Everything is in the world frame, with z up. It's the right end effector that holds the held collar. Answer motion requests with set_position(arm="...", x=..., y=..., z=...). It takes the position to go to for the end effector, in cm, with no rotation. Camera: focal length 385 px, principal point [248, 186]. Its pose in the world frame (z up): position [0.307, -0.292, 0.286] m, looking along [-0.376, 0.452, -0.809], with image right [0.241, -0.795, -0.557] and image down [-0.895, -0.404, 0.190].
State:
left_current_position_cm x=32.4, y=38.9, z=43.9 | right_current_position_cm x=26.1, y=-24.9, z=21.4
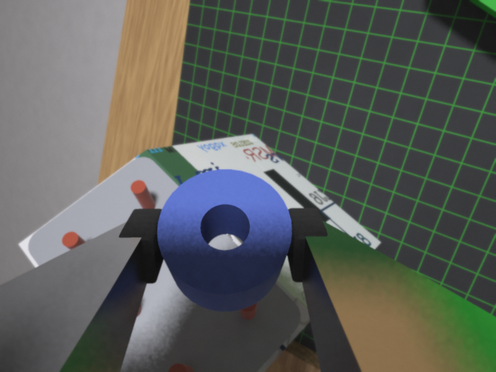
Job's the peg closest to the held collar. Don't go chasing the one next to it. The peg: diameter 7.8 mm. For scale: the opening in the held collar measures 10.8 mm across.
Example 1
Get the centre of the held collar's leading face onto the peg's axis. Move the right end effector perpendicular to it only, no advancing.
set_position(arm="right", x=26.3, y=-25.2, z=21.0)
